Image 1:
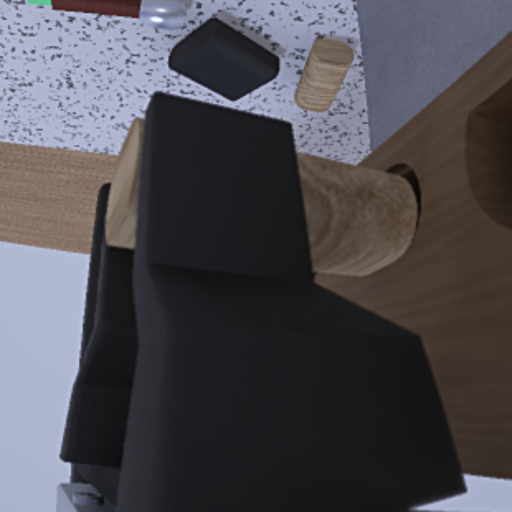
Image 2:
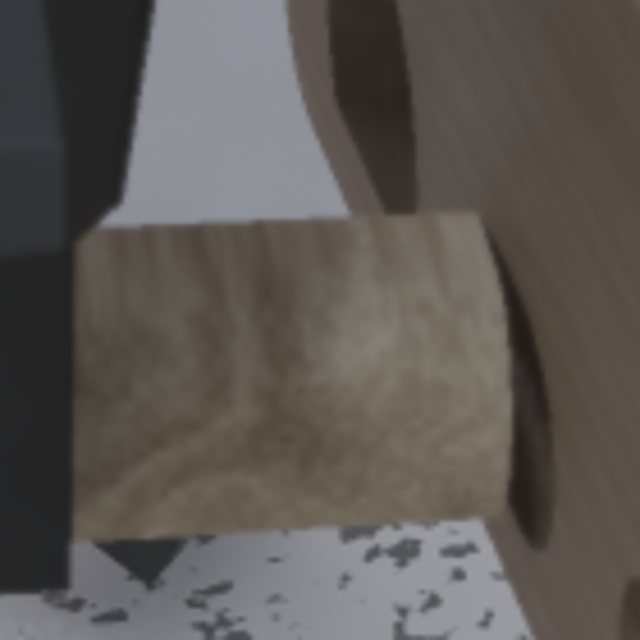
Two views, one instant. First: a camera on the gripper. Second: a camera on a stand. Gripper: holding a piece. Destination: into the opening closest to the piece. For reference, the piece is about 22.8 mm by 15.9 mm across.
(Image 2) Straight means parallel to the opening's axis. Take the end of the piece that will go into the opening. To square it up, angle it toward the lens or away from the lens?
Away from the lens
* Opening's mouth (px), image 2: (505, 382)
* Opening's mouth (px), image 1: (382, 217)
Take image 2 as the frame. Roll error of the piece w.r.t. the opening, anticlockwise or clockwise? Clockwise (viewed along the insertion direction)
Anticlockwise
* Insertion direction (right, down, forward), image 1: [0.97, 0.18, 0.17]
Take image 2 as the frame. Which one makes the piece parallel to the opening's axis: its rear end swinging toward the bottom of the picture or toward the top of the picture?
Down
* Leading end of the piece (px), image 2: (484, 362)
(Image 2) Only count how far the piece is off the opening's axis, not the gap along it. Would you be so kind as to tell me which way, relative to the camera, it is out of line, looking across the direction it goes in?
Toward the camera
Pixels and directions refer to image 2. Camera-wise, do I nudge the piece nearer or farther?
farther
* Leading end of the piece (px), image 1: (375, 226)
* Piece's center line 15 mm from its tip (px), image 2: (241, 374)
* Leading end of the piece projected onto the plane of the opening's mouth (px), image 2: (507, 359)
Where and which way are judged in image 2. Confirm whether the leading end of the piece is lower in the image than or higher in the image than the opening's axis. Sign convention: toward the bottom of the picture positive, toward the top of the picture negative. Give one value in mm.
-1.4
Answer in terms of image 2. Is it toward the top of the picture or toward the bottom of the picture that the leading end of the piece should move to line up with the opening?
Down
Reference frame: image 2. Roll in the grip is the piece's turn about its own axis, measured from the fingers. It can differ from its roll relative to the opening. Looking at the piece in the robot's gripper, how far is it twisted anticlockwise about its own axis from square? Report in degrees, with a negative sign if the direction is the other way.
0.0
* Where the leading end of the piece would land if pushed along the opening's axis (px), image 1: (382, 227)
